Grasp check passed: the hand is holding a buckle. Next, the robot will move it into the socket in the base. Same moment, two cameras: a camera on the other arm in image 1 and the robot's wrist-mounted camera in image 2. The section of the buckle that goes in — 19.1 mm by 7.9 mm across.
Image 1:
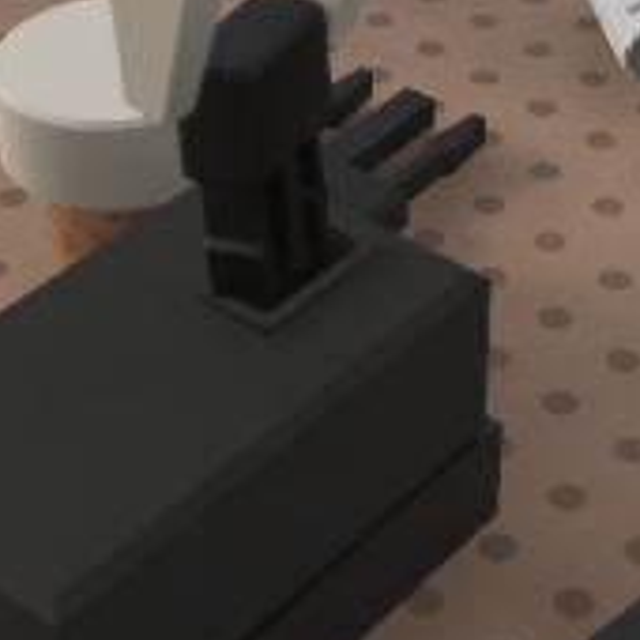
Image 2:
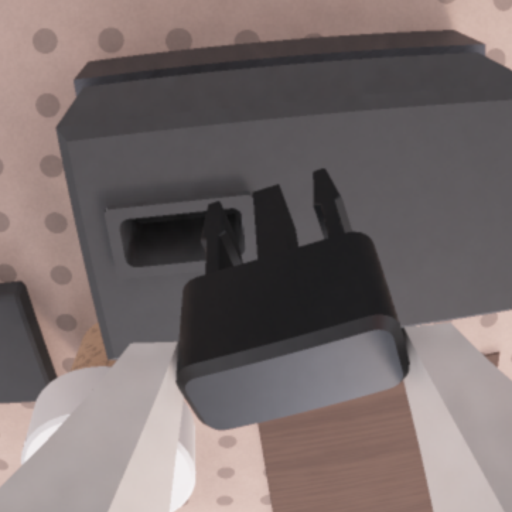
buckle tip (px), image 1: (272, 267)
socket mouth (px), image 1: (290, 265)
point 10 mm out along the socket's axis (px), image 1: (288, 205)
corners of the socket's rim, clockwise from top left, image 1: (214, 288), (313, 218), (364, 243), (266, 315)
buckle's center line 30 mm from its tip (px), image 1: (251, 50)
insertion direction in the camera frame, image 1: [-0.01, 0.82, 0.58]
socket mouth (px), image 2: (182, 238)
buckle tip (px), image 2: (274, 208)
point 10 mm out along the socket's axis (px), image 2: (181, 269)
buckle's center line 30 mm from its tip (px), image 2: (293, 365)
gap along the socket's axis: 13.1 mm
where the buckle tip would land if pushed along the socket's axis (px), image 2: (265, 174)
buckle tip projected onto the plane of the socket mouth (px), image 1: (275, 347)

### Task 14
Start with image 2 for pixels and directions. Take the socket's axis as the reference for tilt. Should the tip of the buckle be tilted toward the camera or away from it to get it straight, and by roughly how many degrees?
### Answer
Away from the camera, 7°

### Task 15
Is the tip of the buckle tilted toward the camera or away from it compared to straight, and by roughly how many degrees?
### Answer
Toward the camera, 7°

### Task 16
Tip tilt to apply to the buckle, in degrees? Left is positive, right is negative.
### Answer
+3°

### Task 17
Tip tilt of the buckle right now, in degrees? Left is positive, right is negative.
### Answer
-3°

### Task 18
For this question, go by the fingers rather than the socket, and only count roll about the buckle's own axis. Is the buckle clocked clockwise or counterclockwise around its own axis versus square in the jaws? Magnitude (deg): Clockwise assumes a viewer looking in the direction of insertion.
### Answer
counterclockwise, 14°

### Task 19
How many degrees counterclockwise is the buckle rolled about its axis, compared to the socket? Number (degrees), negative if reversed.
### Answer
15

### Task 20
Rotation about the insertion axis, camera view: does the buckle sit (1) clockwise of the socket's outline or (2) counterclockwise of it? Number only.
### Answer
2

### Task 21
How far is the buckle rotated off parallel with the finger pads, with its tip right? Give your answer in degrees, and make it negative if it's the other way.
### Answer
-2

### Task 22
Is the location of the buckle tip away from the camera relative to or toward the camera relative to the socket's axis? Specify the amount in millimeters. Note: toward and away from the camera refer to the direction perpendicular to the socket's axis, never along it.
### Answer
toward, 10.2 mm
